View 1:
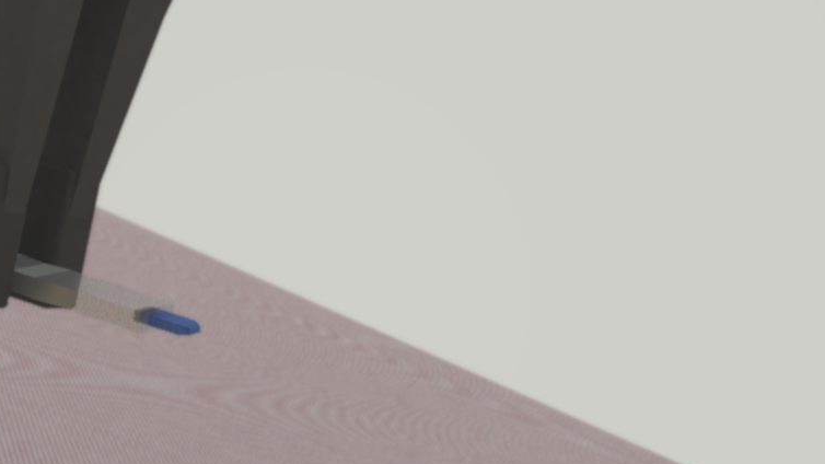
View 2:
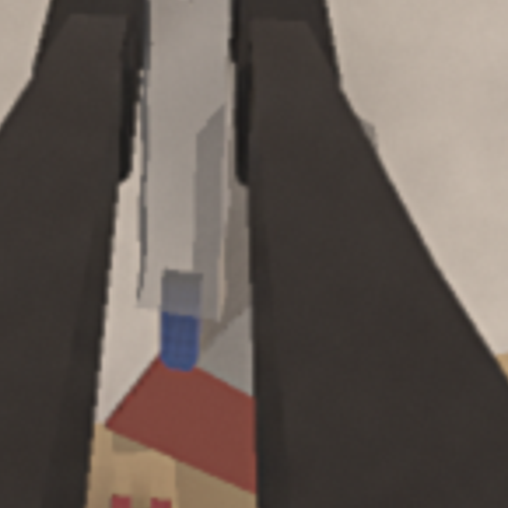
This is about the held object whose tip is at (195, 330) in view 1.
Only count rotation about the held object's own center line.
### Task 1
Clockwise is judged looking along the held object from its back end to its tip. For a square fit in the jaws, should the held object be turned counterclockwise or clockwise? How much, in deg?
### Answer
counterclockwise, 10°
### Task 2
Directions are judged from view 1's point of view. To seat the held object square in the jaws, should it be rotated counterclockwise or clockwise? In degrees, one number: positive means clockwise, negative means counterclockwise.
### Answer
10
